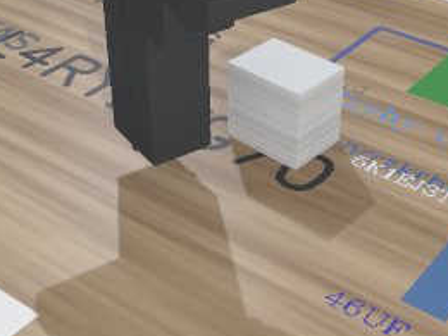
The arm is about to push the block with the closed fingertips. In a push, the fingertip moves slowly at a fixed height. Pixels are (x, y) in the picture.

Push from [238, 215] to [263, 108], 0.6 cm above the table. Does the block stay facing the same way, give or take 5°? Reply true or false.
false
